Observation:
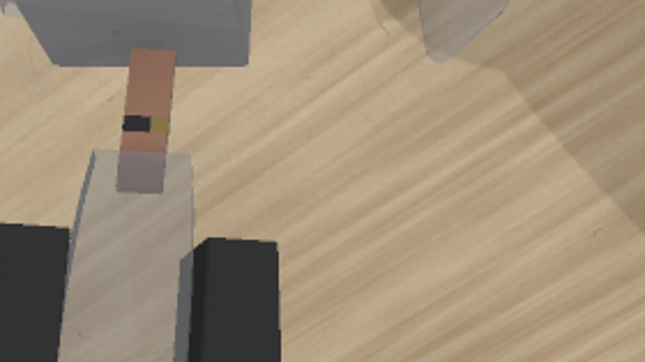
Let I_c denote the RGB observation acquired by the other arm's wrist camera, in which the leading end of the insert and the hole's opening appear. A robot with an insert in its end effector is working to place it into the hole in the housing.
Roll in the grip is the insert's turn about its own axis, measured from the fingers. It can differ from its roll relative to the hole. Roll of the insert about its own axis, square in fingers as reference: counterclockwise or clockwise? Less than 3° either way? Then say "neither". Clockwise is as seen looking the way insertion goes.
counterclockwise
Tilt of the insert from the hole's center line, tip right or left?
right
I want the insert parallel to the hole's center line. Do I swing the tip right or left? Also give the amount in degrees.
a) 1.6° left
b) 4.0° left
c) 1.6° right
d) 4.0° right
a
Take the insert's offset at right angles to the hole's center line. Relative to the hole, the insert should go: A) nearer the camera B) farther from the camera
A
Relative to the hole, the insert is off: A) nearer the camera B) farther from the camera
B
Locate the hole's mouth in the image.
[137, 34]
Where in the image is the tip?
[154, 52]
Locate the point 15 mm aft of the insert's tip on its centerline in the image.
[136, 218]
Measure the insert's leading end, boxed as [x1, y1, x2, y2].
[131, 47, 176, 57]
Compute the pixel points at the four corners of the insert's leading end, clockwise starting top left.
[131, 47], [175, 50], [176, 57], [132, 54]
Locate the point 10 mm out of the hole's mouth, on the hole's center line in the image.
[128, 144]
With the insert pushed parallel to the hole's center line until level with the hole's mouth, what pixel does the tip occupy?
[155, 41]
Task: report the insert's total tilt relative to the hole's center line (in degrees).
1.6
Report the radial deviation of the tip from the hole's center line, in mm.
2.0
